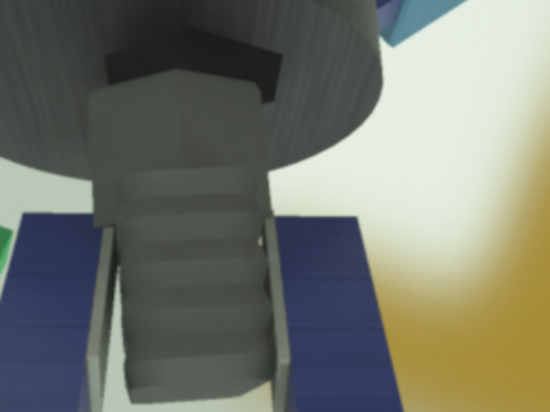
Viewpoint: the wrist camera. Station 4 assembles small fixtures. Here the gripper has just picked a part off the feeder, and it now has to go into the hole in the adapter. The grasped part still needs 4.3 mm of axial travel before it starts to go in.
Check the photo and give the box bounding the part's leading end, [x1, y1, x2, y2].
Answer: [92, 70, 253, 129]

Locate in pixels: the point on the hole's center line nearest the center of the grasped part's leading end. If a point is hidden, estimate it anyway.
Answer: [193, 102]

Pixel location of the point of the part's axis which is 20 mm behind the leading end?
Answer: [180, 224]

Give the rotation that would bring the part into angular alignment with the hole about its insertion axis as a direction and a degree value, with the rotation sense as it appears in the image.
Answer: anticlockwise 2.5 deg

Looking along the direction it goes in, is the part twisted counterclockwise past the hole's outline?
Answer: No.

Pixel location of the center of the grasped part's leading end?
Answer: [172, 102]

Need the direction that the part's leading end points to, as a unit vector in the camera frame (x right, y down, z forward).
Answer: [-0.07, -0.95, 0.30]

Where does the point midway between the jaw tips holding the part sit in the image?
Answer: [189, 235]

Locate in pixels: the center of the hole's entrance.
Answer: [193, 79]

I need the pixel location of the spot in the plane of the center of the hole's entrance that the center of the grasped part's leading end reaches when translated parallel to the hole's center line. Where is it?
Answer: [171, 79]

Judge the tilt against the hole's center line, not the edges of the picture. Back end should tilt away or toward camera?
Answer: toward

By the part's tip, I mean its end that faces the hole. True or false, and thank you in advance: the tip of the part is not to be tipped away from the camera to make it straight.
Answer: False

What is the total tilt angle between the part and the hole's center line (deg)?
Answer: 8.2
